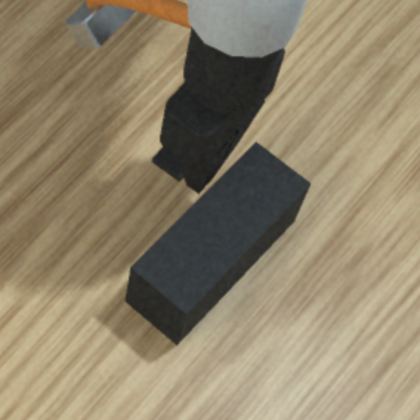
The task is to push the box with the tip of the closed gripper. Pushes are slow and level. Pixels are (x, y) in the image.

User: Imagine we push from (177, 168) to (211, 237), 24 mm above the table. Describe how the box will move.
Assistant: It slides along with almost no turn.
